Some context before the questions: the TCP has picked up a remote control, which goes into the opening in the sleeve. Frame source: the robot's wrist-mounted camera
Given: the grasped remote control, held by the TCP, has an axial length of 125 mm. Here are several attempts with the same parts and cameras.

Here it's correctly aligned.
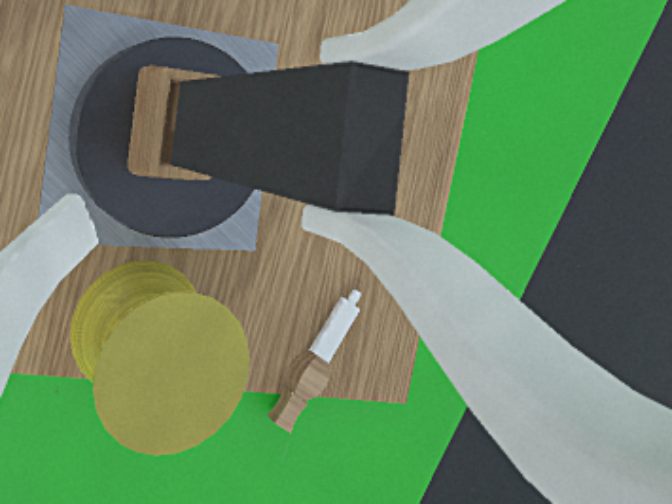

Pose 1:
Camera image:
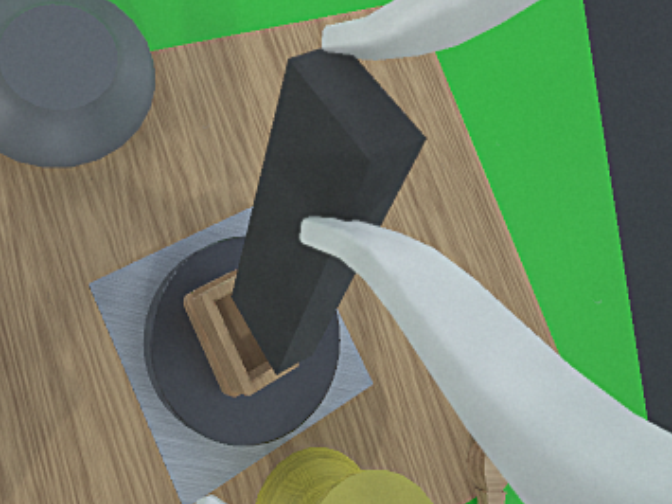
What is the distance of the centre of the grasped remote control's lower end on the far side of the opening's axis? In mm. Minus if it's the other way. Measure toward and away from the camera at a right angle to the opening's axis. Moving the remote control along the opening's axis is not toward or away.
-3
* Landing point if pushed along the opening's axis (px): (244, 327)
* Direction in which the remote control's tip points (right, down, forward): [-0.15, 0.65, 0.75]

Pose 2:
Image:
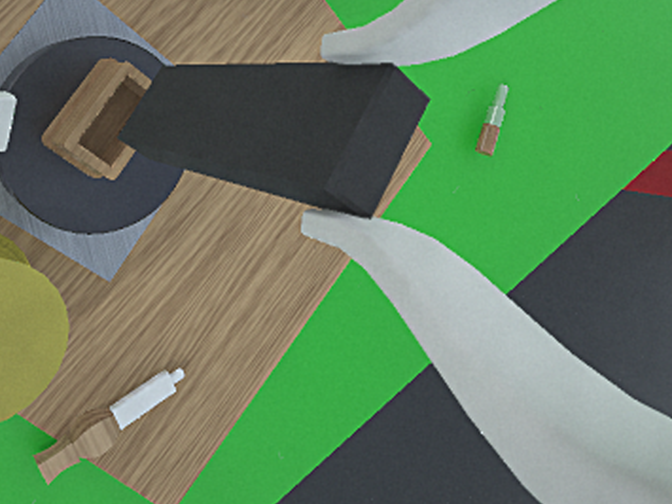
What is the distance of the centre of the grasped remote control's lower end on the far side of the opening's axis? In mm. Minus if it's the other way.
3
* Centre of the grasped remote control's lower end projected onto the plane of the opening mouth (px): (129, 108)
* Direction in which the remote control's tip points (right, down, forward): [-0.55, -0.06, 0.83]

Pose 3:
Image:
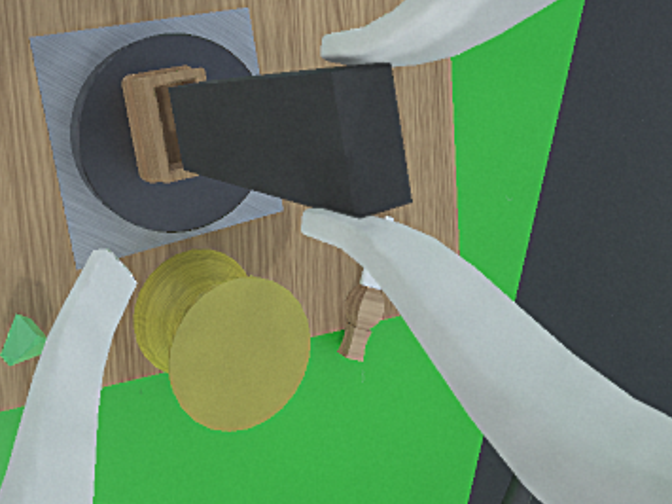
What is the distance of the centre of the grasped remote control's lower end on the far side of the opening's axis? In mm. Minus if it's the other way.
1
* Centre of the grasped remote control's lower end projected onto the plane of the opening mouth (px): (185, 124)
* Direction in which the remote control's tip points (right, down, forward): [-0.42, -0.01, 0.91]
